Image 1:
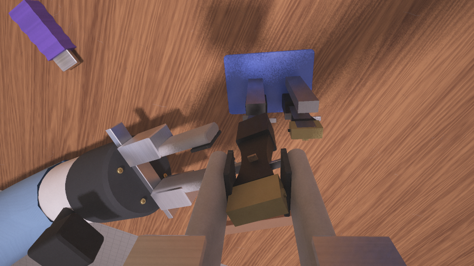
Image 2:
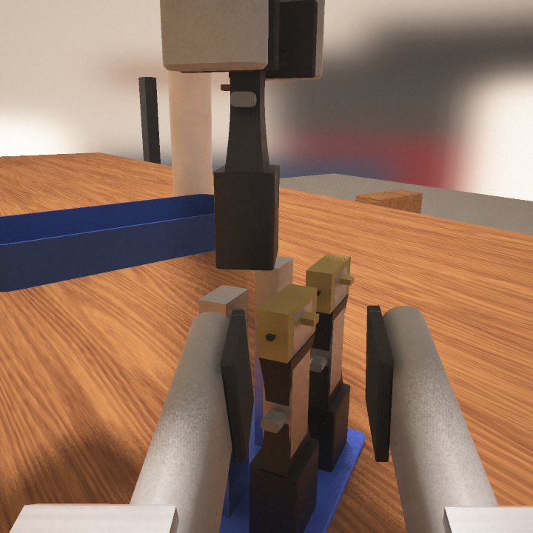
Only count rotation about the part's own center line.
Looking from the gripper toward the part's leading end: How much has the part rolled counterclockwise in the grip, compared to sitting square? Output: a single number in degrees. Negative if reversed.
20

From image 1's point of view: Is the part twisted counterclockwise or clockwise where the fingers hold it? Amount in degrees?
Counterclockwise, 20 degrees

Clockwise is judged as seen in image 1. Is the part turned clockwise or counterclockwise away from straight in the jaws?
Counterclockwise
